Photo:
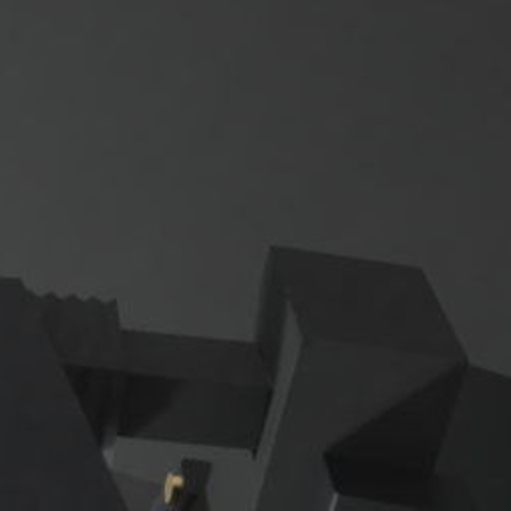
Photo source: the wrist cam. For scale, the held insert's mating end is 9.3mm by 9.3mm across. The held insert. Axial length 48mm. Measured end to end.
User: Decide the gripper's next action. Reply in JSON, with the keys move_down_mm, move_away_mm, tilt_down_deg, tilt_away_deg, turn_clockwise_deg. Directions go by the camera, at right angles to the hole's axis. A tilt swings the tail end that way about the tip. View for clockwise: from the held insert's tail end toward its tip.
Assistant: {"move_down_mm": 0.5, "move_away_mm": 1.6, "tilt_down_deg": -2, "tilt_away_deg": -2, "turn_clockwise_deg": 1}
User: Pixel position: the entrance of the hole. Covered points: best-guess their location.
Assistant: (256,400)
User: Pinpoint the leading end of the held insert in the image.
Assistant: (257,395)
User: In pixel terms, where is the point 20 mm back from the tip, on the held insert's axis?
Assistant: (100,380)
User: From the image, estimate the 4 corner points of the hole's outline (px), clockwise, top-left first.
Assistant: (258,340), (273,392), (254,462), (240,407)
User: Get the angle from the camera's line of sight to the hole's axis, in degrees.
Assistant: 74°
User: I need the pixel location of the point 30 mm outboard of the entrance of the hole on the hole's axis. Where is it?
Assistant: (24,367)
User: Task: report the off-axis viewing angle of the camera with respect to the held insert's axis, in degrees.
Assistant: 76°
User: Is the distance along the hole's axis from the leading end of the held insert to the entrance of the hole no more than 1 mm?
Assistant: Yes
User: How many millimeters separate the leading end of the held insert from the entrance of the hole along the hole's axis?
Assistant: 0 mm
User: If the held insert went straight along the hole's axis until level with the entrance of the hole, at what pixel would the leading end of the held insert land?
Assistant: (260,396)
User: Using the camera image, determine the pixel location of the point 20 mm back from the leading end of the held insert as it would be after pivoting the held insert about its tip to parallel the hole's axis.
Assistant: (102,373)
